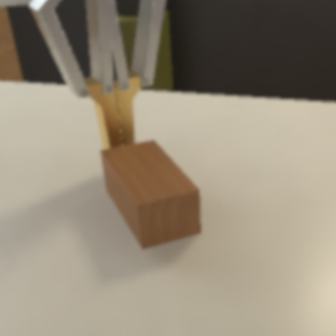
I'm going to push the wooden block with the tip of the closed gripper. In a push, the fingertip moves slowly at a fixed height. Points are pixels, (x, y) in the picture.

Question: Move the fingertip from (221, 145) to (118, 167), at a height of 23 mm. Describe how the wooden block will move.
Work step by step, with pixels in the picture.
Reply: In the picture, it goes mostly left.
The center of mass is at (148, 190). Projected to the push's height, it's at (147, 177).
The push's line passes above the center of mass.
Pushing left, above the center of mass, turns it counterclockwise.
Answer: It slides, and turns counterclockwise by about 45° (seen from above).
